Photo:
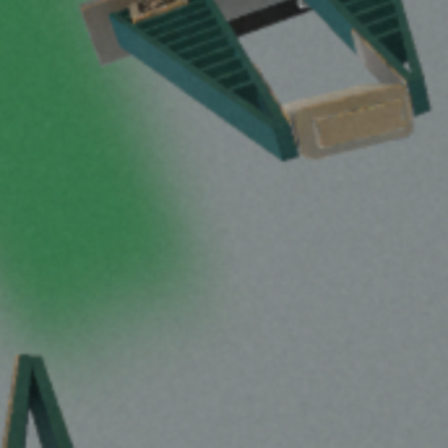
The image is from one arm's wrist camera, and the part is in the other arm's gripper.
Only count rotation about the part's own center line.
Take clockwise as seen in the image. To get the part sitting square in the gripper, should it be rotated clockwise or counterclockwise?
Counterclockwise
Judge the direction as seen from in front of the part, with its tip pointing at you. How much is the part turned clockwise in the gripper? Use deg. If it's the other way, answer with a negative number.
6
